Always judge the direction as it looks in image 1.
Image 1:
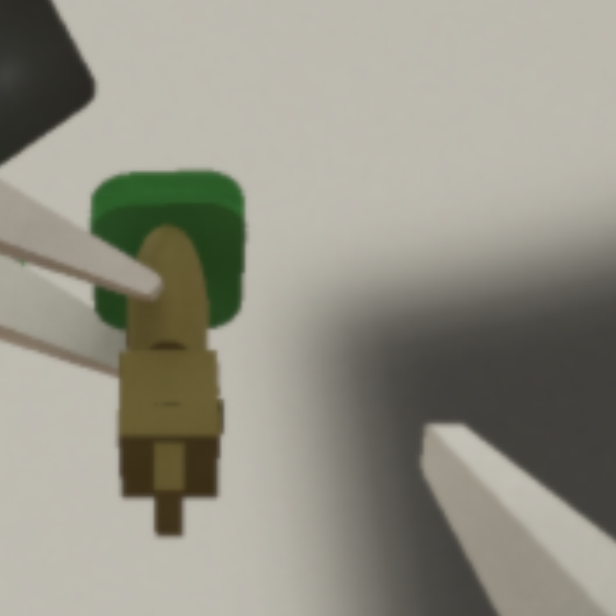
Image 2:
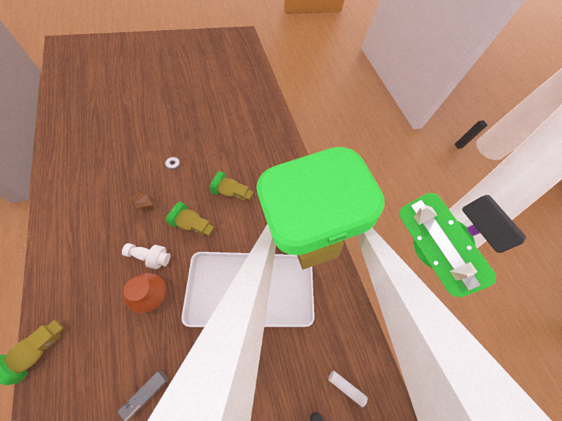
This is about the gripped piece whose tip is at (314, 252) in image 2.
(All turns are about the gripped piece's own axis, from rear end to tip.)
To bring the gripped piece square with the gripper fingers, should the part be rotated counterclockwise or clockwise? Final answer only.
counterclockwise

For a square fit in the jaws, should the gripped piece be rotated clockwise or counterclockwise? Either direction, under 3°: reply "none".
counterclockwise

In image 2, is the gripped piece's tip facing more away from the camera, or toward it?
away
